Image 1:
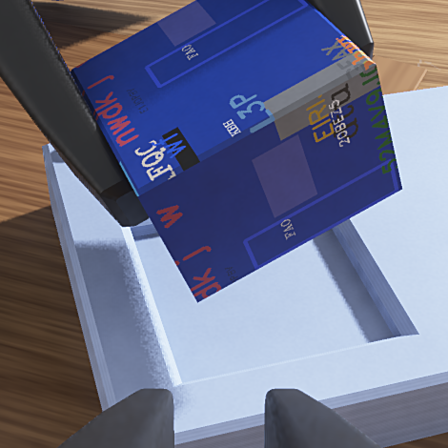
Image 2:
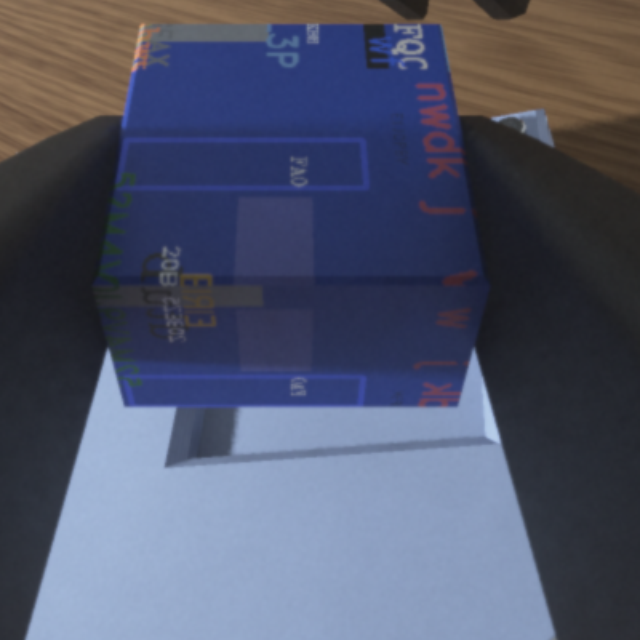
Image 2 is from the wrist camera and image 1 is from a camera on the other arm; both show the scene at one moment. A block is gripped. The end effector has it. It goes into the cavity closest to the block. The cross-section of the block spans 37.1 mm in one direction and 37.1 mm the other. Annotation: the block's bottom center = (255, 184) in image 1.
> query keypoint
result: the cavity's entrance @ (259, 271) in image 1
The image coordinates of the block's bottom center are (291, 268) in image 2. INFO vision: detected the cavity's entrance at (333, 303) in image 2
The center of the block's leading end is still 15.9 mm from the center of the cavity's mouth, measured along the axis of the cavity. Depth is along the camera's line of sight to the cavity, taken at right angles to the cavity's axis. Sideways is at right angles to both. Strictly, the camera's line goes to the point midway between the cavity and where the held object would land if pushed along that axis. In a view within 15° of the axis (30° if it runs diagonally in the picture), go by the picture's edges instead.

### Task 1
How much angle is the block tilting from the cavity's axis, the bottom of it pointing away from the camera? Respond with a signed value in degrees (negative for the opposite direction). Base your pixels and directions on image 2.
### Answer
12
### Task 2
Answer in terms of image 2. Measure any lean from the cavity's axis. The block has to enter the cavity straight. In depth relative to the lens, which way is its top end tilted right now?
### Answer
Toward the lens
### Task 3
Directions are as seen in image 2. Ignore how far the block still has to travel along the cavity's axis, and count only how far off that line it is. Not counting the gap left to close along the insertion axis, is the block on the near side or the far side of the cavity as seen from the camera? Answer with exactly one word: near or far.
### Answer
near
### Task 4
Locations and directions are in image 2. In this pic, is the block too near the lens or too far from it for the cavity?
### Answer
Too near
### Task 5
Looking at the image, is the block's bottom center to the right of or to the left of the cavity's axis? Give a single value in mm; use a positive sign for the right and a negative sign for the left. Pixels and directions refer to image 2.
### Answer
-2.5
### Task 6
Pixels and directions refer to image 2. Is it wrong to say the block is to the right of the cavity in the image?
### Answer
Yes
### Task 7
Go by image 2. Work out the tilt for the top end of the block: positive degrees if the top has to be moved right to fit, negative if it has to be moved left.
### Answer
-17°
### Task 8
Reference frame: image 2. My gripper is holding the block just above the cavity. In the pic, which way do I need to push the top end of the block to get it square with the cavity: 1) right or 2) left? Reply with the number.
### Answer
2
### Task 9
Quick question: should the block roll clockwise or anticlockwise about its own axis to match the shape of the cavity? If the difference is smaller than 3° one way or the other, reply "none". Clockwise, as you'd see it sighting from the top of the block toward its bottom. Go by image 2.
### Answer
Clockwise
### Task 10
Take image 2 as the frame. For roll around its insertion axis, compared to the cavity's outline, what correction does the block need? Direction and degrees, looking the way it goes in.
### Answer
Clockwise 5°
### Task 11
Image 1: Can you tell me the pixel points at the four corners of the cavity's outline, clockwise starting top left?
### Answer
(129, 220), (320, 187), (404, 328), (182, 375)
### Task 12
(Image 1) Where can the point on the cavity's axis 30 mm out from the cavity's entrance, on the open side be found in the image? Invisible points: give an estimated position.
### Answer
(271, 133)
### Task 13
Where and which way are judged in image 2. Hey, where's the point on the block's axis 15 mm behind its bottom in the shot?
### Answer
(291, 194)
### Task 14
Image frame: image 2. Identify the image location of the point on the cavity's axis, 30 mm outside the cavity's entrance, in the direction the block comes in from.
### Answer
(253, 165)
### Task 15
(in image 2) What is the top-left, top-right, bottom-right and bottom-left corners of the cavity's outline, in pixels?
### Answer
(226, 213), (466, 173), (481, 428), (180, 452)
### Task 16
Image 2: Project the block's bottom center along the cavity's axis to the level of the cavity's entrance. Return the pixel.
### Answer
(331, 336)
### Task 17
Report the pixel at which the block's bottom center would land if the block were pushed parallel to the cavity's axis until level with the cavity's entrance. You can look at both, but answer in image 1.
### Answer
(249, 252)
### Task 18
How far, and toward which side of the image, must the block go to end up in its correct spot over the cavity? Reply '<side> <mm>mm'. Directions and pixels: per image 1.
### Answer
right 2.1mm
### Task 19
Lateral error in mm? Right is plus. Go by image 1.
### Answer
-2.1 mm
